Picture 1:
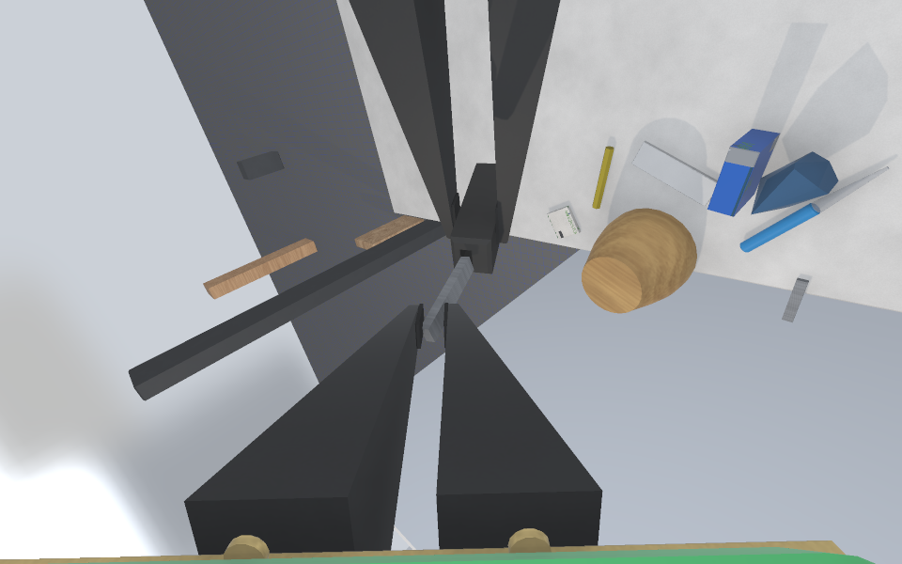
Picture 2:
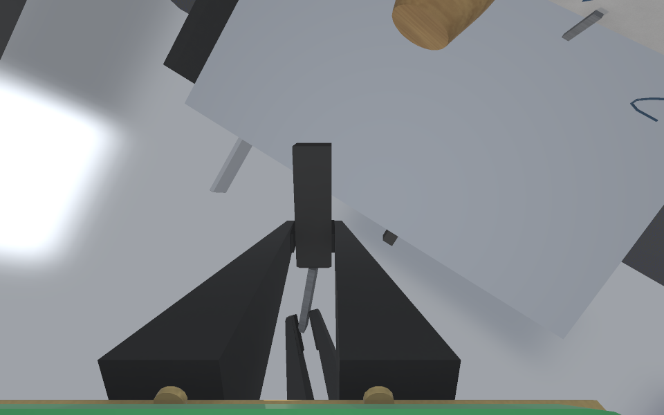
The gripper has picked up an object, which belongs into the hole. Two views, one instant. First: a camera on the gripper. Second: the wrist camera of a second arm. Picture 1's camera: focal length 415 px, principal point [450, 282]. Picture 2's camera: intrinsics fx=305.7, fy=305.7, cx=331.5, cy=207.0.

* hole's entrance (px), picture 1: [466, 258]
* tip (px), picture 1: [467, 263]
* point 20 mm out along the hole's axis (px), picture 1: [456, 290]
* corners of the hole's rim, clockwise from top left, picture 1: [459, 250], [471, 251], [472, 265], [461, 264]
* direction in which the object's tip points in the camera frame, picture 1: [0.40, -0.69, 0.60]
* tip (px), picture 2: [313, 266]
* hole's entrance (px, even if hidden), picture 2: [311, 260]
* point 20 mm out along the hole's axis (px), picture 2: [311, 292]
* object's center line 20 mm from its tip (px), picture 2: [308, 297]
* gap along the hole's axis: 3.5 mm
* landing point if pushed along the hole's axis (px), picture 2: [313, 261]
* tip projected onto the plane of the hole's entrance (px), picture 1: [469, 257]

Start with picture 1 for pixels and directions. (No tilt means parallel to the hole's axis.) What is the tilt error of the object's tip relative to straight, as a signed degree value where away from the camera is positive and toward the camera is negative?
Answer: -4°

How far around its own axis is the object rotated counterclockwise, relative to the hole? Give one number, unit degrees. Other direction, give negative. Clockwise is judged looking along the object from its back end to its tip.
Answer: +13

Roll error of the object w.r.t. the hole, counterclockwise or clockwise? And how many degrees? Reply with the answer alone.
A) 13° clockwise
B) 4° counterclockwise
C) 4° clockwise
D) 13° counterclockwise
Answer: D

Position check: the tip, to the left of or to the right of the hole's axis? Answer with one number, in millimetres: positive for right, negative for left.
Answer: +1.3

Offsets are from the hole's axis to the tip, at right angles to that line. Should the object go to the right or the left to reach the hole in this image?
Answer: The left

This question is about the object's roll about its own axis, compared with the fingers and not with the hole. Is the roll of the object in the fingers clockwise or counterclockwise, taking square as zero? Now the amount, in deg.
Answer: 17° counterclockwise

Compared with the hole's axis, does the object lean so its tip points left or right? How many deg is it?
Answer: 10° right

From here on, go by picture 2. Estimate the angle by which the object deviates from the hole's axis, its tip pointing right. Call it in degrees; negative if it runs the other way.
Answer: +10

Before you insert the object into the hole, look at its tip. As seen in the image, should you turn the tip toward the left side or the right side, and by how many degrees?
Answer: The left side, 10 degrees

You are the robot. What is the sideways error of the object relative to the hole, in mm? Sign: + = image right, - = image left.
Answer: +1.4 mm

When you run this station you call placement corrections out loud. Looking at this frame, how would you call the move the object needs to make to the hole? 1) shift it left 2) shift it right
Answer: 1
